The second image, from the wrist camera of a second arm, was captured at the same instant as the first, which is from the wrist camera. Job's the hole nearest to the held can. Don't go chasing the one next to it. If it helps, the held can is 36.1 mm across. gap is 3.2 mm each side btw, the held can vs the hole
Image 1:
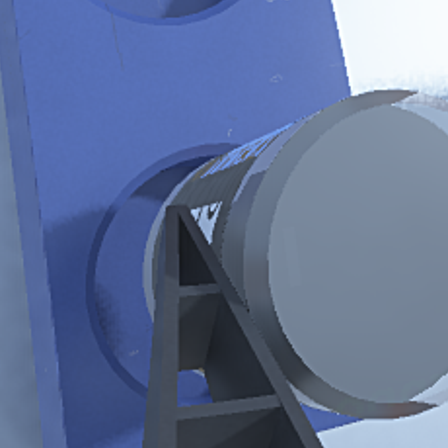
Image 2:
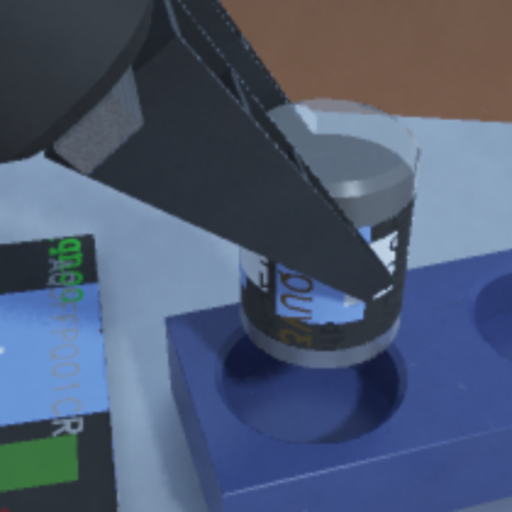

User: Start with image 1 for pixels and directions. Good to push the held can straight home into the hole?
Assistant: Yes. It's lined up and straight, so slide it straight in.
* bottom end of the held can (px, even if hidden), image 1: (256, 267)
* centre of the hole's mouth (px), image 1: (222, 280)
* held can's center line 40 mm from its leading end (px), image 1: (375, 255)
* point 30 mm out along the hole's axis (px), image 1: (291, 276)
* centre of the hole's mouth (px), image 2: (310, 370)
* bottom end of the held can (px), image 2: (319, 318)
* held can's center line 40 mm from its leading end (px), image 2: (326, 170)
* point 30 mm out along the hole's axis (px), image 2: (314, 272)
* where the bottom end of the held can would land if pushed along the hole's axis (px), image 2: (316, 369)
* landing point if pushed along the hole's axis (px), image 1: (222, 270)

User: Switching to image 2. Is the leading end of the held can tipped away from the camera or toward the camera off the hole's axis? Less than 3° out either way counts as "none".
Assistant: none
